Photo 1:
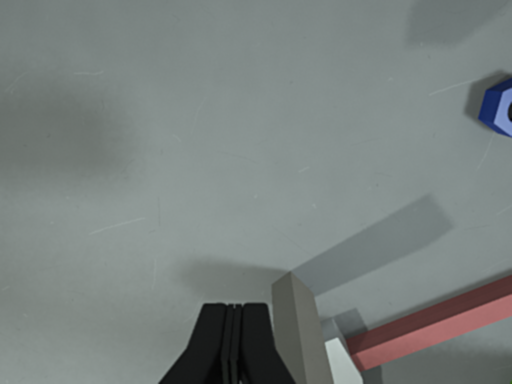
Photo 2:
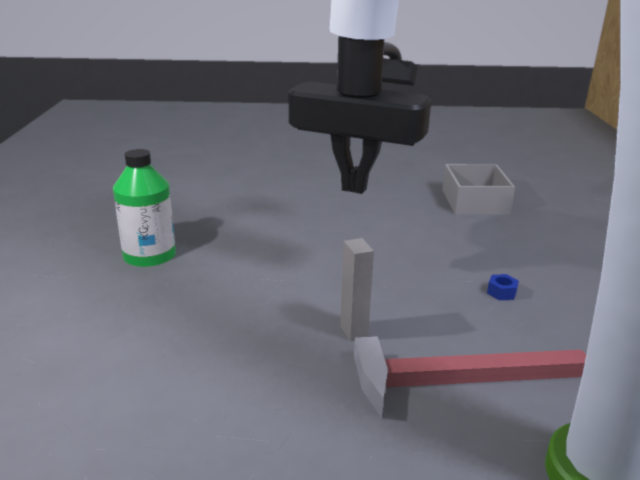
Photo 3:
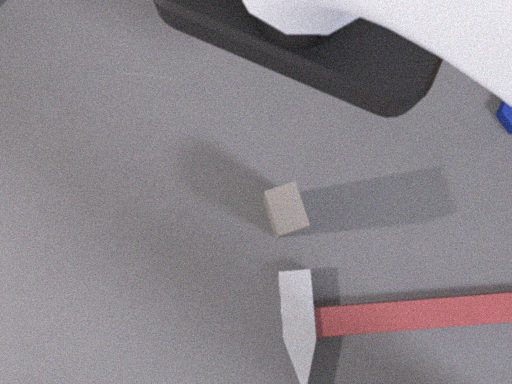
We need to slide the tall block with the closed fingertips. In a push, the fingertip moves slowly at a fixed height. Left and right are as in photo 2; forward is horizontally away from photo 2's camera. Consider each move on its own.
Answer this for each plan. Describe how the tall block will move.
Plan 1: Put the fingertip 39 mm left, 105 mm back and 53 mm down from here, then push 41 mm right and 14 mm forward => It starts to tip over.
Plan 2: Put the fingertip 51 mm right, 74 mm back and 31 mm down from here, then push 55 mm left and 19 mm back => It starts to tip over.
